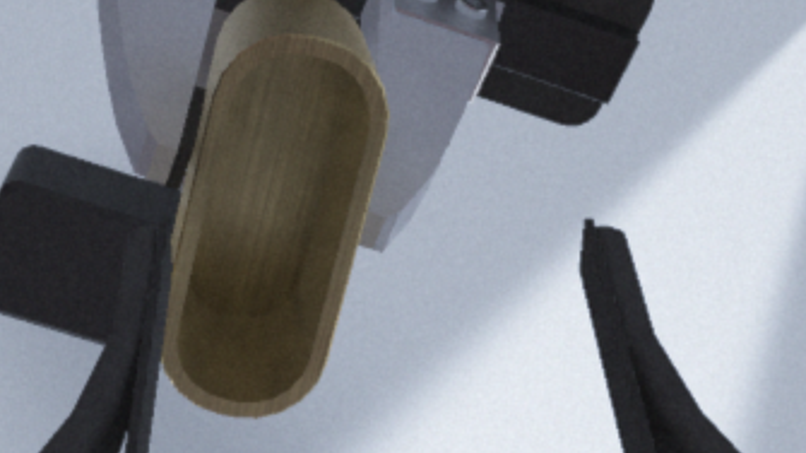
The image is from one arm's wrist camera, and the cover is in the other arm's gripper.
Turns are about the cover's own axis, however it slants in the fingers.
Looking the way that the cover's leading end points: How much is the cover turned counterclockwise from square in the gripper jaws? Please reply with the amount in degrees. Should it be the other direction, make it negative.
-6
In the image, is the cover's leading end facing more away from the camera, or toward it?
toward
